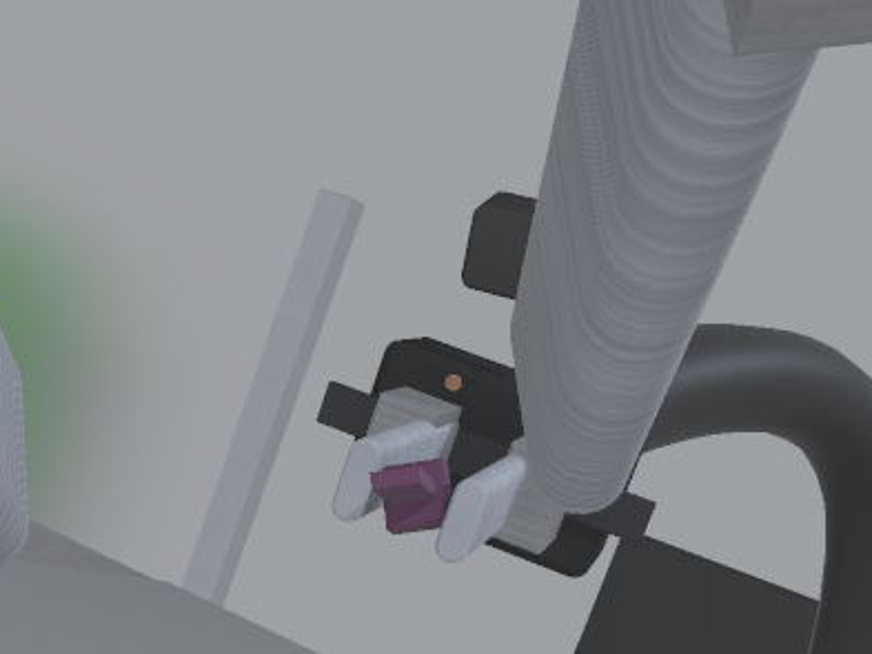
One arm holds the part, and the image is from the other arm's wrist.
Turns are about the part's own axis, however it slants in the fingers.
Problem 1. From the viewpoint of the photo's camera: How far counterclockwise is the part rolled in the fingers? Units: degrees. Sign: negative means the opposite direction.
29

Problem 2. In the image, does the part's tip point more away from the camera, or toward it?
Toward

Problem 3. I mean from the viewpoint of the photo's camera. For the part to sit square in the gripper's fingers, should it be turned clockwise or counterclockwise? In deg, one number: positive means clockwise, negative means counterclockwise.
29
